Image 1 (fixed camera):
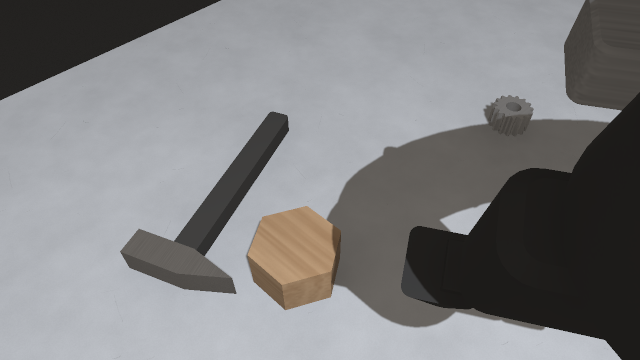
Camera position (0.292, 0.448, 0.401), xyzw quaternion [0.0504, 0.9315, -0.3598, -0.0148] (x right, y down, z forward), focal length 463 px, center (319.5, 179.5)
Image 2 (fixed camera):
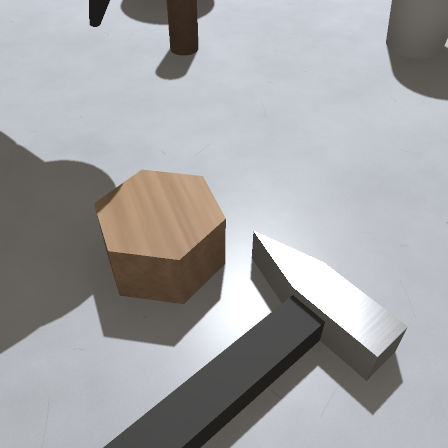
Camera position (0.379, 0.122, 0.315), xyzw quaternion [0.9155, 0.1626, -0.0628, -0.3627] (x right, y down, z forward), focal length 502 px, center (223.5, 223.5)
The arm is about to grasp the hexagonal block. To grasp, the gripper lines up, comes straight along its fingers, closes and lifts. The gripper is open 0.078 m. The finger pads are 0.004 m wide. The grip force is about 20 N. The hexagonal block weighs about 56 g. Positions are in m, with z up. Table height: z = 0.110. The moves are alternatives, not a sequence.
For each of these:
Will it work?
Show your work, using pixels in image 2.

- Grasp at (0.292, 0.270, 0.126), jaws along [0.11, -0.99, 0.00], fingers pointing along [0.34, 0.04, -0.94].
Open fingertips: (134, 298) and (183, 184)
Their height above the table: 0.016 m
Way in: clear.
The fingers overlap it by 0.020 m from their tips.
Width at the pads: 0.056 m
Once gripped, the pads press on it about 5° from head-on.
Weight: about 56 g
Center of mass: (162, 234)
The pads can hold that.
Answer: Yes.

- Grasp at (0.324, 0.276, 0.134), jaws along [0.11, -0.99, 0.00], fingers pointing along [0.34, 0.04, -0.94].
Open fingertips: (204, 299) and (242, 182)
Their height above the table: 0.024 m
Way in: clear.
The fingers overlap it by 0.012 m from their tips.
They meet a corner or a slope.
That's too steep for friction to hold.
Answer: No.

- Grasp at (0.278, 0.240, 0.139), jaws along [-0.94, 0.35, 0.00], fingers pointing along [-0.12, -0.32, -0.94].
Open fingertips: (50, 215) and (164, 302)
Their height above the table: 0.029 m
Way in: clear.
The fingers overlap it by 0.006 m from their tips.
They meet a corner or a slope.
That's too steep for friction to hold.
Answer: No.

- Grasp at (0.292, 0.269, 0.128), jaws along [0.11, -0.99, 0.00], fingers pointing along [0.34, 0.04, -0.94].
Open fingertips: (134, 298) and (183, 184)
Their height above the table: 0.018 m
Way in: clear.
The fingers overlap it by 0.018 m from their tips.
Width at the pads: 0.056 m
Once gripped, the pads press on it about 5° from head-on.
Weight: about 56 g
Center of mass: (162, 234)
The pads can hold that.
Answer: Yes.

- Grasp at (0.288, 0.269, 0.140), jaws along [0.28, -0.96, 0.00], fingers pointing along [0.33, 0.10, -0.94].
Open fingertips: (137, 281) and (163, 164)
Their height above the table: 0.030 m
Way in: clear.
The fingers overlap it by 0.005 m from their tips.
Width at the pads: 0.056 m
Once gripped, the pads press on it about 5° from head-on.
Weight: about 56 g
Center of mass: (162, 234)
The pads can hold that.
Answer: Yes.
